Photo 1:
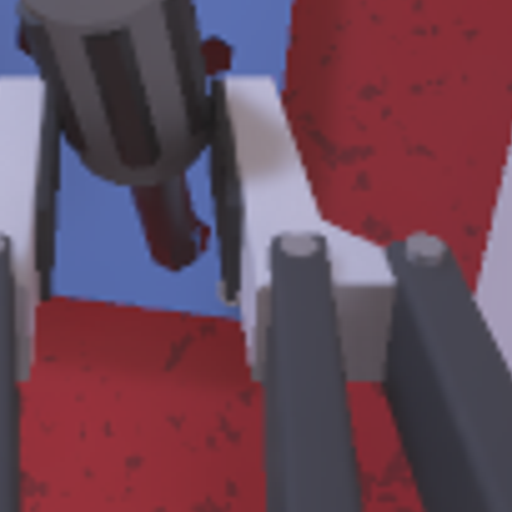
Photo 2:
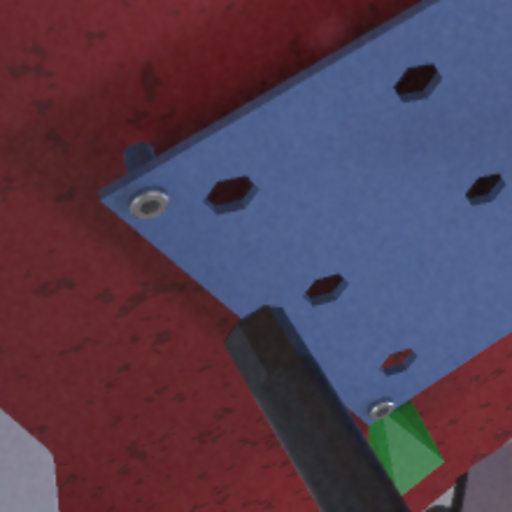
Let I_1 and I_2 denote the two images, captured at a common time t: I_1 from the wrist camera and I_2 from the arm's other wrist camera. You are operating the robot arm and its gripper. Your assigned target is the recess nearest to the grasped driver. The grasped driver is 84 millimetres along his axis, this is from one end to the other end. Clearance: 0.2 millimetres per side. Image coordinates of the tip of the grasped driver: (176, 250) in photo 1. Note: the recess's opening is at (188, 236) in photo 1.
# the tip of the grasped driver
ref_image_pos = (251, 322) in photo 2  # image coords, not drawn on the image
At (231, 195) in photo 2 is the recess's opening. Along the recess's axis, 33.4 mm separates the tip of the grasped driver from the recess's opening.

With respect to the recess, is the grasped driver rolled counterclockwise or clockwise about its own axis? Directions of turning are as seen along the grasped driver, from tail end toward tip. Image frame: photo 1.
Counterclockwise
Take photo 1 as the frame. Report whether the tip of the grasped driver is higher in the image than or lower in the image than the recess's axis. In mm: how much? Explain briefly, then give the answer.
Tip at (176, 250), recess at (188, 236)
Gap along the axis ≈ 33.4 mm
Pushed straight in, it lands at (182, 277)
Its miss has a component of 41.3 px down in the image
Scale that way ≈ 4.76 px/mm
Offset = 41.3 / 4.76 = 8.7 mm
So: 8.7 mm lower
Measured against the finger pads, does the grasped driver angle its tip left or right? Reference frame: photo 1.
Right
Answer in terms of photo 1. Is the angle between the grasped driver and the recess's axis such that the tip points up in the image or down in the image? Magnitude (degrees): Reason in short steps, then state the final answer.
Tip at (176, 250)
50 mm back along its center line: (133, 92)
If it were straight, that would be at (164, 192)
The difference has a component of 104.9 px up in the image
At about 6.51 px/mm, that's 104.9 / 6.51 = 16.1 mm
Its tail end leans asin(16.1 / 50) = 19° that way, so its tip points down in the image
So: 19° down
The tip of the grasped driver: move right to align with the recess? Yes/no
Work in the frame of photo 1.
Yes
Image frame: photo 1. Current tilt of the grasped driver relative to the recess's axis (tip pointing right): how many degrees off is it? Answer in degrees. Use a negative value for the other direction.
5
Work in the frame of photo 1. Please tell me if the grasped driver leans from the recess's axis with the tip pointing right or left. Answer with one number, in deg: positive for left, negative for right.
-5
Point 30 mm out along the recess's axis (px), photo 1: (184, 207)
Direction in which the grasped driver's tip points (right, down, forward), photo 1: [0.17, 0.57, 0.80]
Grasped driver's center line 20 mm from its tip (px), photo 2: (319, 434)
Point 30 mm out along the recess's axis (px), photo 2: (272, 328)
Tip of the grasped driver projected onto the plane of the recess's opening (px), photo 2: (207, 170)
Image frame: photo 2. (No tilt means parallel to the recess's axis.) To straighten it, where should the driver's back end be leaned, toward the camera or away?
It should be leaned toward the camera.
